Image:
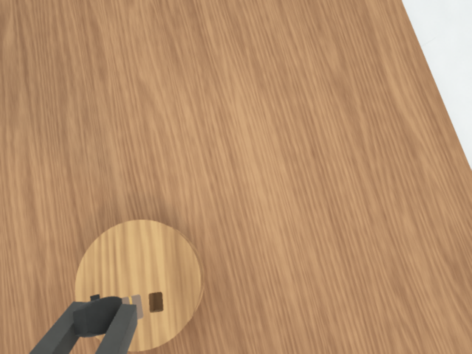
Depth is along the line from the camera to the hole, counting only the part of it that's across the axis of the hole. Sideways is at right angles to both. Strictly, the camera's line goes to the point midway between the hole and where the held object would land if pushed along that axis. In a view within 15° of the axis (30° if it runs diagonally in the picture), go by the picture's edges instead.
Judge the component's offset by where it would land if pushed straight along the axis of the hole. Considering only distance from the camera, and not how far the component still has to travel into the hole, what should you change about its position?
Move it farther from the camera
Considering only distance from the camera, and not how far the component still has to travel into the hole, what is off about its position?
It is too close to the camera
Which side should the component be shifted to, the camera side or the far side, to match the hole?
The far side, 3 mm.
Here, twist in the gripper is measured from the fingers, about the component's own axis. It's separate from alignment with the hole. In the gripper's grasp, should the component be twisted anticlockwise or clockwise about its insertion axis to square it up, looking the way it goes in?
Clockwise
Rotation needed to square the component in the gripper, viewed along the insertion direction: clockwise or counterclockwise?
Clockwise
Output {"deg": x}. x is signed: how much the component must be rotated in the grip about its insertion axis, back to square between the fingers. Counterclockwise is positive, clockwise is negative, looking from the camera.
{"deg": -17}
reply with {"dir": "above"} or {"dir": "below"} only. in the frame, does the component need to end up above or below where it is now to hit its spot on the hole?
{"dir": "below"}
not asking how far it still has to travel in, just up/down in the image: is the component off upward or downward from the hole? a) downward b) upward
b
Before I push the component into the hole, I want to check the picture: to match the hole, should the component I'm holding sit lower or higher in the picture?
lower
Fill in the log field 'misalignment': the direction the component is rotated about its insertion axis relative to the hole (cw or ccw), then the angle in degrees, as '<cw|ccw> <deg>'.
ccw 7
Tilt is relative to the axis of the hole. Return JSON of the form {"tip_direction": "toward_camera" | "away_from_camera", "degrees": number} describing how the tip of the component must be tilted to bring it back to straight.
{"tip_direction": "away_from_camera", "degrees": 19}
